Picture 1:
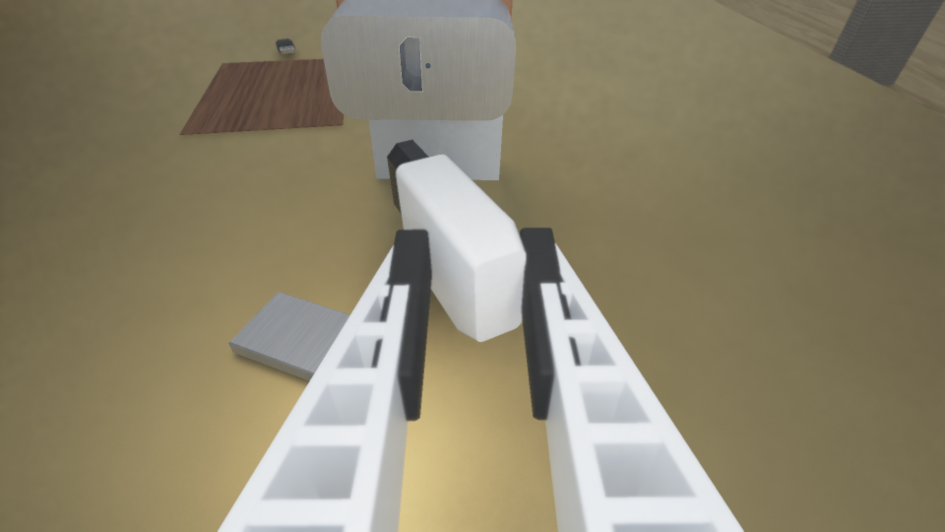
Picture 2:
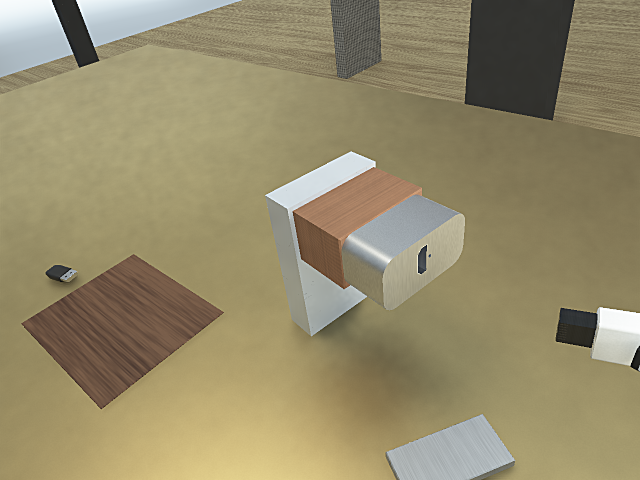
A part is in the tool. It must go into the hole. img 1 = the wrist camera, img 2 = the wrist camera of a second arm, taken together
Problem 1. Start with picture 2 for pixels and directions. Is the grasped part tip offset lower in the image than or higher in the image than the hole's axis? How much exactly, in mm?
4.2 mm higher

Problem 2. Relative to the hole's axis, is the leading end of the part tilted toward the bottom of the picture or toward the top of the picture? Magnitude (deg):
21° down

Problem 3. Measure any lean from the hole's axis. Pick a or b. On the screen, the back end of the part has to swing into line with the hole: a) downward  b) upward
a

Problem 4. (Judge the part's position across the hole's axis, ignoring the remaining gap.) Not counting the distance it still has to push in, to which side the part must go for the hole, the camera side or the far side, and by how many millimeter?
To the camera side, 3.4 mm.

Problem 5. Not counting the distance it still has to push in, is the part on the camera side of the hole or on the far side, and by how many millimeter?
On the far side, 3.4 mm.

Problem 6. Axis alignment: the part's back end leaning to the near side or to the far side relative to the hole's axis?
Far side

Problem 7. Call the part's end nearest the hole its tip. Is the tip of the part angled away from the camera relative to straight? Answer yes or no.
no
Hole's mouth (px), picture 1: (410, 65)
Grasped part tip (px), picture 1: (403, 177)
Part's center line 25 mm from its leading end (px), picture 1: (442, 226)
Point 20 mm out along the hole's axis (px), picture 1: (405, 85)
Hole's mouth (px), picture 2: (422, 260)
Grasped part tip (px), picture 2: (557, 326)
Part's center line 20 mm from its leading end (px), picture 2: (604, 334)
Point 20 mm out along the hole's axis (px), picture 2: (449, 276)
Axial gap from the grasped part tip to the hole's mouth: 81.5 mm
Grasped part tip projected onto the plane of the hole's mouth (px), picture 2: (428, 256)
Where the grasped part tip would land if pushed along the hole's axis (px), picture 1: (424, 64)

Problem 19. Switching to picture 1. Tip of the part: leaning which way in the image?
Left

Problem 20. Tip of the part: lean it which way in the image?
Right
